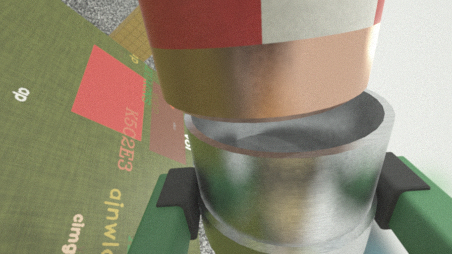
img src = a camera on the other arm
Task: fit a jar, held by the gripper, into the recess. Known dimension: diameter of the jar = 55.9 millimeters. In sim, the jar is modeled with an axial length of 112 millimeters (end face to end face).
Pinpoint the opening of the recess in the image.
(278, 102)

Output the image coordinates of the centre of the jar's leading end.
(258, 83)

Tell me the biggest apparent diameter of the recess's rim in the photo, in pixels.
193 px

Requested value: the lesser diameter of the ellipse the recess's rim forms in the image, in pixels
75 px

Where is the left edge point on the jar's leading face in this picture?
(177, 88)

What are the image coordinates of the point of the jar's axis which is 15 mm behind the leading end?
(255, 29)

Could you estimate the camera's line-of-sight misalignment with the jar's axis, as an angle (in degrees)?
73 degrees

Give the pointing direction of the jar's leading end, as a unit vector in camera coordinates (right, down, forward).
[0.11, 0.88, 0.46]

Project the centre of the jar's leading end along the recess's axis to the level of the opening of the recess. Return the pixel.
(259, 107)

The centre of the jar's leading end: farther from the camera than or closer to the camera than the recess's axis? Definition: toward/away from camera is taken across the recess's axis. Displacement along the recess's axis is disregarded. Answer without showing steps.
closer

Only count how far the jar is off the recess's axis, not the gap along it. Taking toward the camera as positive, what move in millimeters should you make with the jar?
-4 mm
